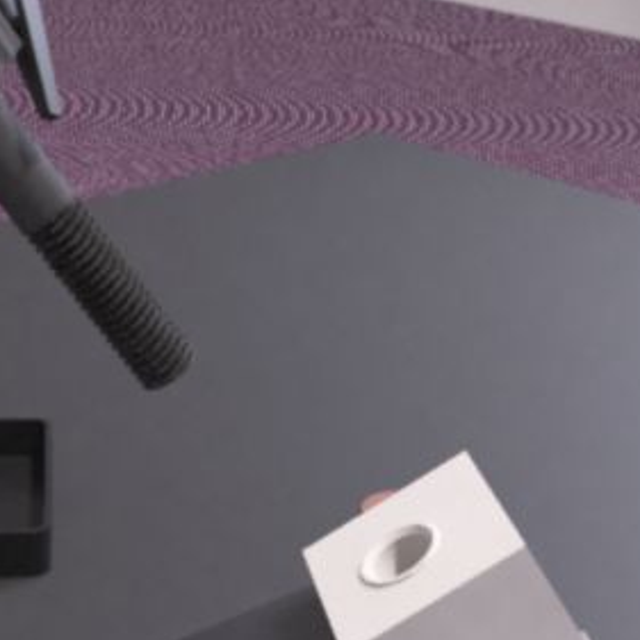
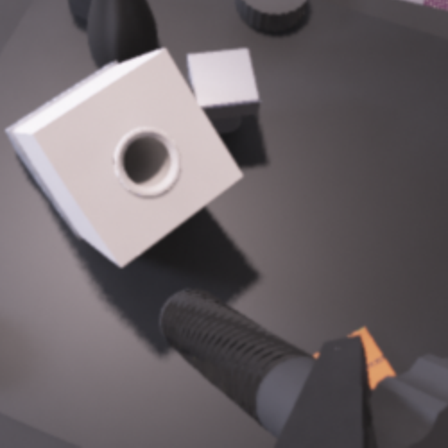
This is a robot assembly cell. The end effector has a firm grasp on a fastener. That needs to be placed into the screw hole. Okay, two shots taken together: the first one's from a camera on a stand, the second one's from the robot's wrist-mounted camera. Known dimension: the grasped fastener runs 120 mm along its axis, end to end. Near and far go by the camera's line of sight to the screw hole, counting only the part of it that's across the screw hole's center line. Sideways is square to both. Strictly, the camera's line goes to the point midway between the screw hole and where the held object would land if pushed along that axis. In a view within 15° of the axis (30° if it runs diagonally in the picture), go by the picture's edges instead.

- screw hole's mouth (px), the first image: [398, 551]
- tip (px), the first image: [170, 370]
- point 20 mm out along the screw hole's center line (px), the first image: [367, 505]
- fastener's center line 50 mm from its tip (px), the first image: [73, 245]
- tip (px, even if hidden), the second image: [190, 319]
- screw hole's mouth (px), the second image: [148, 162]
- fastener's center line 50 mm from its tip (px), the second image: [268, 378]
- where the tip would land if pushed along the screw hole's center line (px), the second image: [123, 270]
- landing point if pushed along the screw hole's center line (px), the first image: [297, 550]

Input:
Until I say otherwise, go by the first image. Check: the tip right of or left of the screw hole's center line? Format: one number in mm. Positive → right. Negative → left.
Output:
-26.0

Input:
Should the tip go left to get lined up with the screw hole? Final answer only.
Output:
no

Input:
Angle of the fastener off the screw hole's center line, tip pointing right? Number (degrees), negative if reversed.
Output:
2

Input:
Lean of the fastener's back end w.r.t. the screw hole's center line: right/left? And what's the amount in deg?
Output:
left, 2°

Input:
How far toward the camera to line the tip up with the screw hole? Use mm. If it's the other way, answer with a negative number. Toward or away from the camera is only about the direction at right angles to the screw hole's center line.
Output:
36.1
